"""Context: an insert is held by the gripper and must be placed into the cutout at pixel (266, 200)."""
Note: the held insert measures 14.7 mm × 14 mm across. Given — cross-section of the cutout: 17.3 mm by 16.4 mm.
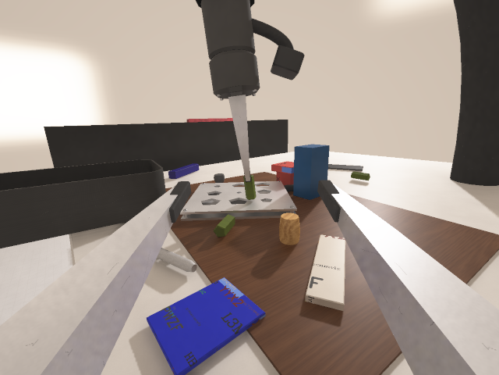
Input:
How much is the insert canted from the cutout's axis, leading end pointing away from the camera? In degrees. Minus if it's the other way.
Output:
-3

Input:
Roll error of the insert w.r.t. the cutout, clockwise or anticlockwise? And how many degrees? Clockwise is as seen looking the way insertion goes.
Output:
Unclear from this view: somewhere between 10 degrees clockwise and 36 degrees anticlockwise. A closer look or another angle would help.

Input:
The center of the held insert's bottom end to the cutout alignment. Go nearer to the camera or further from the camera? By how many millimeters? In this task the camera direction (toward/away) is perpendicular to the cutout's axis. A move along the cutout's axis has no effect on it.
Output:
Can't tell exactly from this view: somewhere between 12.0 mm nearer and 6.0 mm further. A closer look or another angle would help.

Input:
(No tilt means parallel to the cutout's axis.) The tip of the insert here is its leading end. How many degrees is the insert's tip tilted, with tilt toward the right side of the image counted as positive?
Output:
6°

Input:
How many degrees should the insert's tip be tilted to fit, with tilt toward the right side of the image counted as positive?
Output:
-6°

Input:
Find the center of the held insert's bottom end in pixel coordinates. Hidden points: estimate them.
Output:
(251, 198)

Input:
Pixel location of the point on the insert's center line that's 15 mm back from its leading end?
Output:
(250, 188)

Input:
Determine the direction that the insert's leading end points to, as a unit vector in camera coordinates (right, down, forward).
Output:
[0.13, 0.97, 0.21]

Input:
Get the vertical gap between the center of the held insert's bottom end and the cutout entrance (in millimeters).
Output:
2.9

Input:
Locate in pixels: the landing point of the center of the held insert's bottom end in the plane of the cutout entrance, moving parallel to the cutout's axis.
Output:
(251, 200)
